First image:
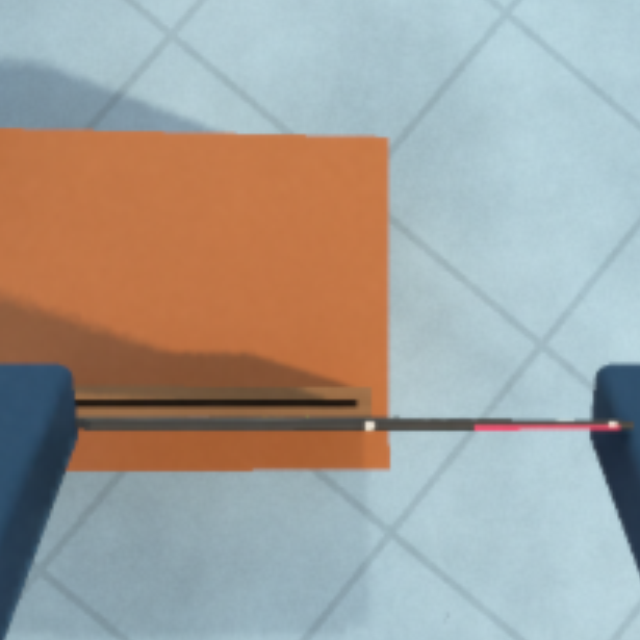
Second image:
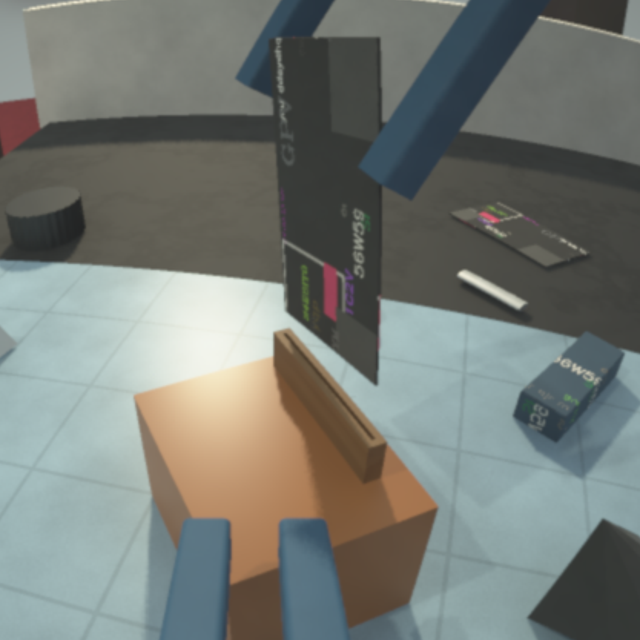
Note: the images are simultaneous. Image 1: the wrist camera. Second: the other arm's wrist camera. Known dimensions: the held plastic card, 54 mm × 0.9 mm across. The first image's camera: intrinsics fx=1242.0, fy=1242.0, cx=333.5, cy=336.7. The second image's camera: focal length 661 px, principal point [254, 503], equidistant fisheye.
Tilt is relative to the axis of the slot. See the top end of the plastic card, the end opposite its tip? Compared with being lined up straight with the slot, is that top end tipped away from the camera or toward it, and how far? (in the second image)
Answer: Away from the camera, 7.5 degrees.
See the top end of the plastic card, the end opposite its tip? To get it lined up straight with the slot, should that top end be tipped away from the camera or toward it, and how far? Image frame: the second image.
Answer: Toward the camera, 7.5 degrees.
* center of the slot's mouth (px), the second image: [325, 380]
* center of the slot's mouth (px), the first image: [198, 403]
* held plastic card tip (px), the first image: [230, 420]
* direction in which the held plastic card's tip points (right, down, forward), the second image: [0.07, 0.76, 0.65]
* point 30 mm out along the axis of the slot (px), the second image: [331, 291]
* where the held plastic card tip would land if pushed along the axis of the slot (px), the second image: [325, 368]
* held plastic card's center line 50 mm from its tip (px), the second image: [322, 173]
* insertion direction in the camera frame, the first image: [-0.10, 0.07, 0.99]
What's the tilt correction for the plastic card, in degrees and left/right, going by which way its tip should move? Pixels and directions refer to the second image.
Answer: 4.0° left
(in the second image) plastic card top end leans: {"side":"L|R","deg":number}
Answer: {"side":"L","deg":4.0}
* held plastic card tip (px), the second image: [326, 344]
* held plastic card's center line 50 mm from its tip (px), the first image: [295, 422]
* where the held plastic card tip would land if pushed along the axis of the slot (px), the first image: [229, 420]
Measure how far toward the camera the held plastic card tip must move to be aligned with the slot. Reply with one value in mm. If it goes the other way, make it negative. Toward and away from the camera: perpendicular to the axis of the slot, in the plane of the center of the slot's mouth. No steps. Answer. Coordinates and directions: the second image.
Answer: 6
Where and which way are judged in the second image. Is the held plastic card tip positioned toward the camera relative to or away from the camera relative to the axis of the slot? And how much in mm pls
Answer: away, 6 mm
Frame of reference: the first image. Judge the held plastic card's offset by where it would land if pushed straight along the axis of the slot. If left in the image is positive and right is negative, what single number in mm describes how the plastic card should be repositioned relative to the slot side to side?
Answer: +5 mm
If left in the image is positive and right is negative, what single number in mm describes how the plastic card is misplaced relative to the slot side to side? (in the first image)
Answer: -5 mm
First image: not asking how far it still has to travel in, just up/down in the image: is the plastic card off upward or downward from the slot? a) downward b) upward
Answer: a
